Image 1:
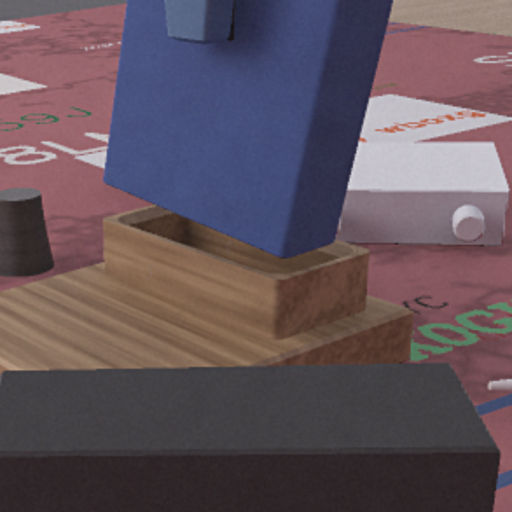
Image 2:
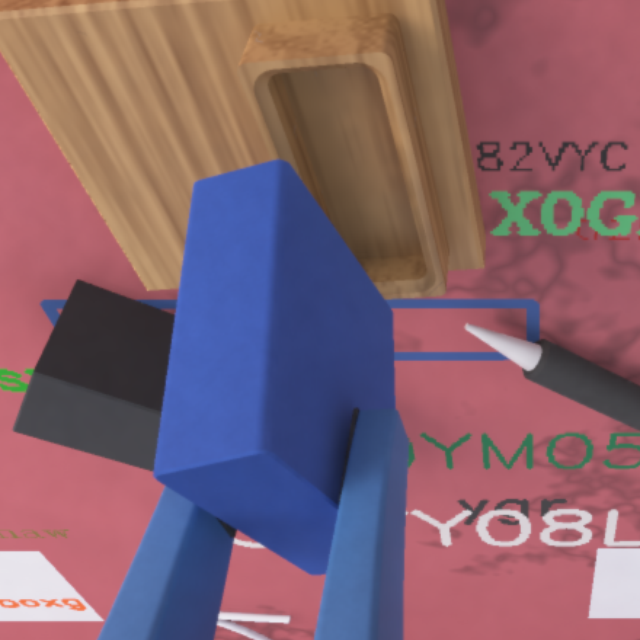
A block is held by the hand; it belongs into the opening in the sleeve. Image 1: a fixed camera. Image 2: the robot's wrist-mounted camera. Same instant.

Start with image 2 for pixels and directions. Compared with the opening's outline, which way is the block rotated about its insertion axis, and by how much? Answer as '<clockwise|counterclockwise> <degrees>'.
counterclockwise 9
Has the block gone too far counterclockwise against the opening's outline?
Yes
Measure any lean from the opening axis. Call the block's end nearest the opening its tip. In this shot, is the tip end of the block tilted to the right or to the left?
It's tilted to the left.
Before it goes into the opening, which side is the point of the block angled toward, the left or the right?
It's angled toward the left.
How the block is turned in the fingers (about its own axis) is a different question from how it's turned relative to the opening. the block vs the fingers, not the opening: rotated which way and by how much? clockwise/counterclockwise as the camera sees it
counterclockwise, 9°
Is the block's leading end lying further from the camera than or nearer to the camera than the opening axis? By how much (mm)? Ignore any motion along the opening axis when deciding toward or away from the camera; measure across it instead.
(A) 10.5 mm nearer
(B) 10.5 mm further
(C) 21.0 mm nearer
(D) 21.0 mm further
B
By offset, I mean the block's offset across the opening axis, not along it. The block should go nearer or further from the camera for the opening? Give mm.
Nearer, 10.5 mm.
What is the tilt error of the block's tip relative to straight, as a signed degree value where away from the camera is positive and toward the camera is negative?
-5°
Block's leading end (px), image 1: (213, 211)
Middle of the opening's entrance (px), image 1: (227, 233)
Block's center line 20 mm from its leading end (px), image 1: (231, 117)
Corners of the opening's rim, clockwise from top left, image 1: (120, 218), (185, 201), (348, 250), (279, 272)
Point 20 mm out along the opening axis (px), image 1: (229, 144)
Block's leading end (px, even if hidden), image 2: (304, 255)
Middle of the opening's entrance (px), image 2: (354, 194)
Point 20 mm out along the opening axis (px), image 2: (340, 267)
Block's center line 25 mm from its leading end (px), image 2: (299, 364)
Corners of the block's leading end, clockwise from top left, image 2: (192, 182), (284, 157), (393, 313), (320, 330)
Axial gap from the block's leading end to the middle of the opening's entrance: 8.8 mm
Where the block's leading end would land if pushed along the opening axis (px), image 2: (311, 225)
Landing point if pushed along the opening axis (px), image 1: (213, 251)
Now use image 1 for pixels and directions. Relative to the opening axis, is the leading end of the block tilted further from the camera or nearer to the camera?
Further
